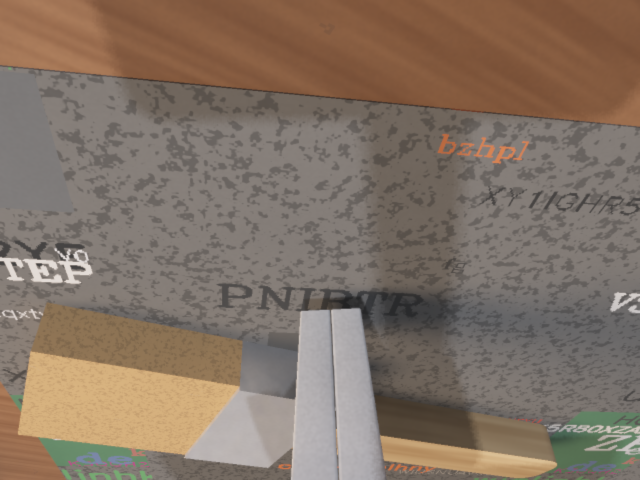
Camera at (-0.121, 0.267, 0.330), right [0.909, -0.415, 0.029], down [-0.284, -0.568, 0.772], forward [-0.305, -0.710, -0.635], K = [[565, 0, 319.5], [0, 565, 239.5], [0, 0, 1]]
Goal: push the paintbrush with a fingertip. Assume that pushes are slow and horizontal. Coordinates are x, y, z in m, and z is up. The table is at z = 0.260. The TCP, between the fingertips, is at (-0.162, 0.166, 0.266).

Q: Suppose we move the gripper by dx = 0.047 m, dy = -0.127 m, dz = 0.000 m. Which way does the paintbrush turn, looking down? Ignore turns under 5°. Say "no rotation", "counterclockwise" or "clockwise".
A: no rotation
